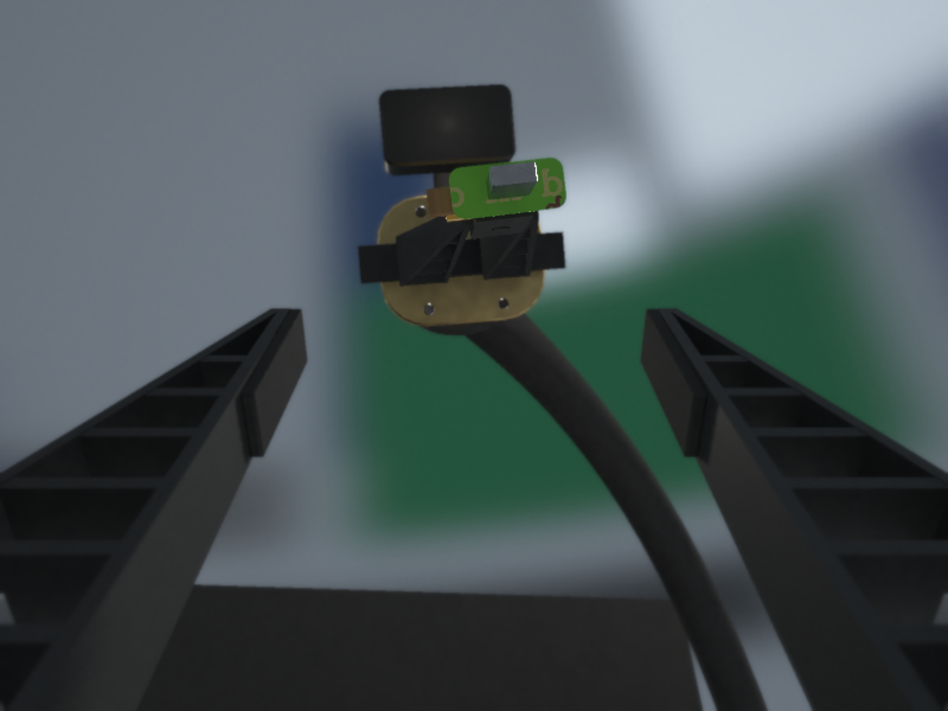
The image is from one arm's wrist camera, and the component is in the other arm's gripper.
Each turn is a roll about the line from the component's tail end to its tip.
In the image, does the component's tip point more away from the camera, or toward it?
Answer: toward
